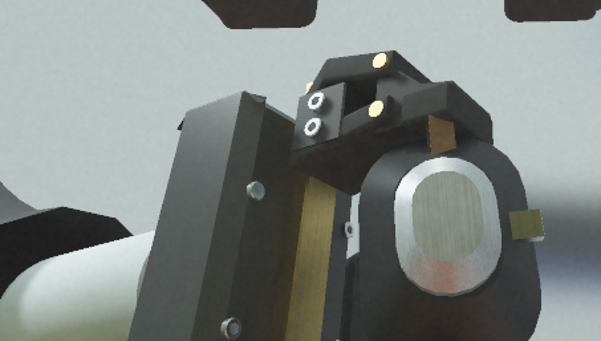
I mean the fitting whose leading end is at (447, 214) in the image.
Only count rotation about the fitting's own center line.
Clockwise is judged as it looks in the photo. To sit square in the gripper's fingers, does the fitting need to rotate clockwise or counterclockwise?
clockwise
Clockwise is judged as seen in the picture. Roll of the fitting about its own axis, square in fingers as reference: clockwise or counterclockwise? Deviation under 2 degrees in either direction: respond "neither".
counterclockwise
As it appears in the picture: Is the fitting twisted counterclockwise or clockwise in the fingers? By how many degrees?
counterclockwise, 6 degrees
